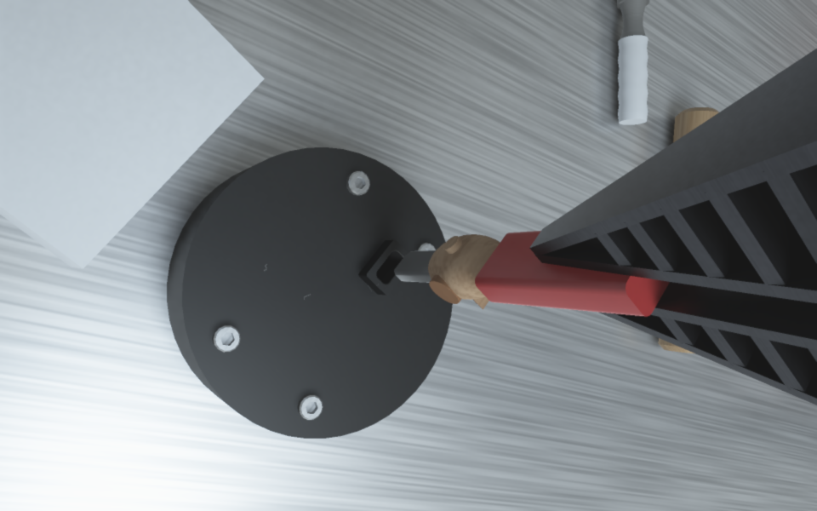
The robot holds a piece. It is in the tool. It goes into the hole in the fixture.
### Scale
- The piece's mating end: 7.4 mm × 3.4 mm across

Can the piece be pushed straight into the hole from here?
Yes. It's lined up and straight, so guide it straight in.
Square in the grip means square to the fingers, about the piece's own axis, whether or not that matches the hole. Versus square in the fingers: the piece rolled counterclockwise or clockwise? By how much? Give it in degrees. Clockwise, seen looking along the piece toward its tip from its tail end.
0.0°
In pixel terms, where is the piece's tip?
(403, 266)
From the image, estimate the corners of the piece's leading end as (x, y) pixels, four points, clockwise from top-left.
(406, 253), (413, 260), (400, 278), (393, 271)
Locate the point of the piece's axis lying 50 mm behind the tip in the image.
(552, 267)
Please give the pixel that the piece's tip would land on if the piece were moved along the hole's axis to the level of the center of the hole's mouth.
(391, 265)
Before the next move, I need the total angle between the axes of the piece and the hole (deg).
0.2°
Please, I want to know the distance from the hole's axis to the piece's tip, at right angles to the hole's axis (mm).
0.5 mm
